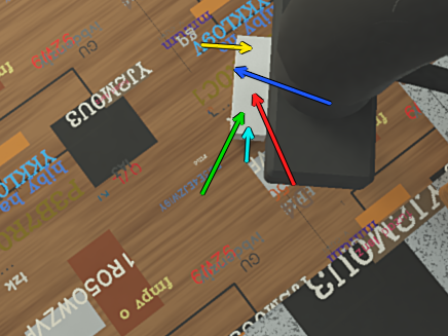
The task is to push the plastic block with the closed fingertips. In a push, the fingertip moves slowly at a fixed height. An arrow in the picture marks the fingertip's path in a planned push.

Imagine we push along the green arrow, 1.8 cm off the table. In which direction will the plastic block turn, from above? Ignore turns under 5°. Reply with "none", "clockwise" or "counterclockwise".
none
